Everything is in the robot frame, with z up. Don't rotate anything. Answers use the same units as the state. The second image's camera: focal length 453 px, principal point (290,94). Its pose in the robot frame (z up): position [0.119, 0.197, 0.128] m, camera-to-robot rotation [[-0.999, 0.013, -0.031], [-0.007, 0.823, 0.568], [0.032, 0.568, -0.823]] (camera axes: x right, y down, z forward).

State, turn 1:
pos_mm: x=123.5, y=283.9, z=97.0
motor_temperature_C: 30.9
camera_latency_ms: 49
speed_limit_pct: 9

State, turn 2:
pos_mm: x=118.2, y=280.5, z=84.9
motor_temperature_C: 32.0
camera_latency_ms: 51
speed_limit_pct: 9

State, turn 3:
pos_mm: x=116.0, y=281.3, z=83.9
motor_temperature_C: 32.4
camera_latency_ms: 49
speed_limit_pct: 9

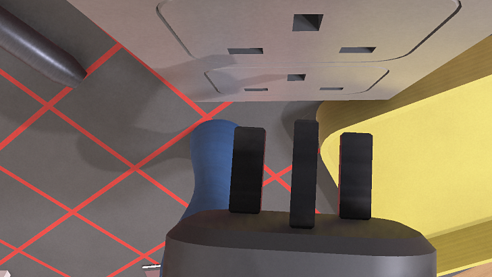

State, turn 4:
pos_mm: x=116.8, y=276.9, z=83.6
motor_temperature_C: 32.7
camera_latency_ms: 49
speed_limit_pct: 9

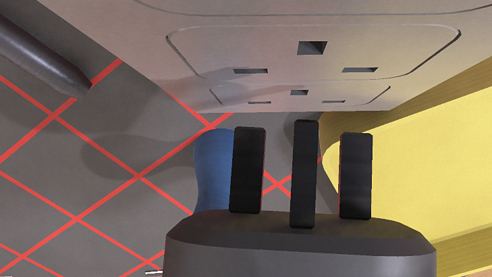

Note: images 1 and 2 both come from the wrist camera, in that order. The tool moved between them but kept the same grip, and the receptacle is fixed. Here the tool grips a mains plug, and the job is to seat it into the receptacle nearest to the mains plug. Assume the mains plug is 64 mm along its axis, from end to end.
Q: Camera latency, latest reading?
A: 49 ms
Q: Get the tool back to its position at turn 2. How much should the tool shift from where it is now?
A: x=1.4, y=3.6, z=1.3
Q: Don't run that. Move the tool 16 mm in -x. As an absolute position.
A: x=100.8, y=276.9, z=83.6
